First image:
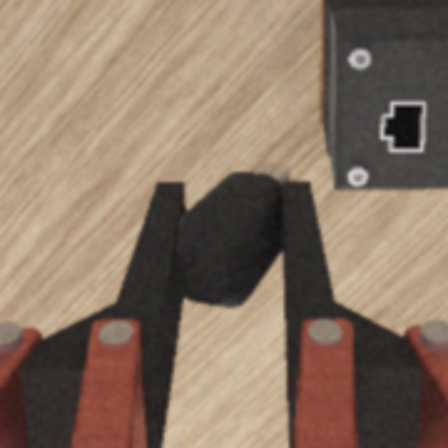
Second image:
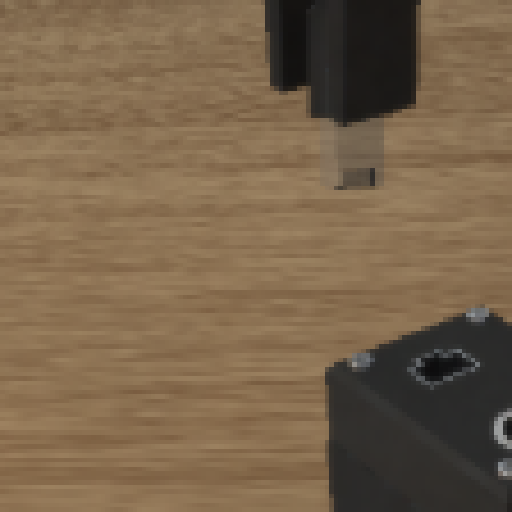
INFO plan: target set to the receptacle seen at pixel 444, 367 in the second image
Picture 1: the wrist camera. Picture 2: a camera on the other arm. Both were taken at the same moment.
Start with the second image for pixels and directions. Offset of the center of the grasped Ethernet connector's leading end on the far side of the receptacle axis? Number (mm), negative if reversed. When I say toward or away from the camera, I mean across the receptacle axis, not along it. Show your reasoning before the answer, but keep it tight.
The second image: tip at (352, 187), receptacle at (444, 367)
The first image: tip at (274, 190), receptacle at (407, 127)
Let g be the gap along the axis, d the offset away from the second image's camera, and s the offset to the right in the second image
s ≈ -18.0 mm
In the second image it looks 38.5 mm out along the axis: 0.85 g + 0.53 d + 0.02 s = 38.5
In the first image it looks 4.2 mm out along the axis: 0.47 g - 0.71 d - 0.52 s = 4.2
Solving: g = 29.2 mm, d = 26.6 mm
Final answer: 26.6
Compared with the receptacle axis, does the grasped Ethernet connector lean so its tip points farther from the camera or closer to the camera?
Closer
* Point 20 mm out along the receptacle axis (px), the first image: (421, 168)
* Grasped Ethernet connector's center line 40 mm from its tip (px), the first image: (208, 265)
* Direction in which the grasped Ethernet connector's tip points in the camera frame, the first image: [0.30, -0.10, 0.95]
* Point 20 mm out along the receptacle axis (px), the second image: (442, 282)
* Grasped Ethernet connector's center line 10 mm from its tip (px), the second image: (351, 140)
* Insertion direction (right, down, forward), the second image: [-0.05, 0.88, 0.48]
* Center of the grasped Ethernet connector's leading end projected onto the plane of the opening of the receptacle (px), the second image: (357, 306)
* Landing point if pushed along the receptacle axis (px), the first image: (273, 126)
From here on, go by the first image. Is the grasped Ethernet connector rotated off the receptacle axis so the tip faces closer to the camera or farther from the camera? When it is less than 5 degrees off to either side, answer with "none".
Farther
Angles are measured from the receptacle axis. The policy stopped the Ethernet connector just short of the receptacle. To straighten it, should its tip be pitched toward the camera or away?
Its tip should be pitched toward the camera.
